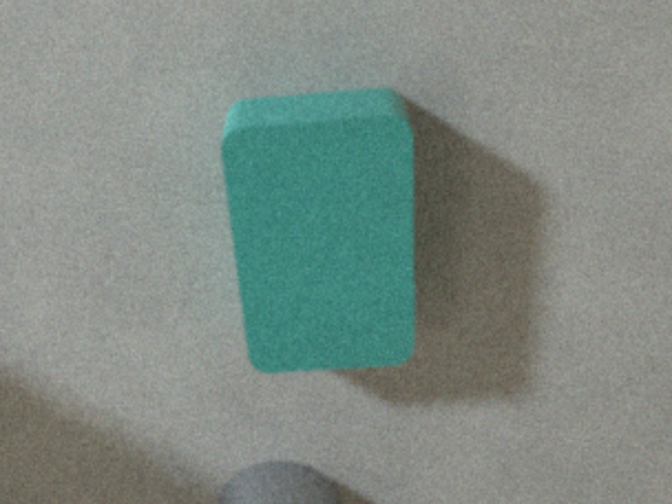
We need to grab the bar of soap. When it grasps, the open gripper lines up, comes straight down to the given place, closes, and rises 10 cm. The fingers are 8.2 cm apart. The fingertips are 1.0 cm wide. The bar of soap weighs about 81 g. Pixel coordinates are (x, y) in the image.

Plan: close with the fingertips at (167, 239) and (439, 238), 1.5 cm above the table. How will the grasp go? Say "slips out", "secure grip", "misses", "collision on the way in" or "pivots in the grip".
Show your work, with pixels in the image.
Way in: clear.
The fingers overlap it by 0.9 cm from their tips.
Width at the pads: 5.2 cm
Once gripped, the pads press on it head-on.
Weight: about 81 g
Center of mass: (323, 238), 0.1 cm horizontally from the middle of where it's gripped
The pads can hold that.
Answer: secure grip
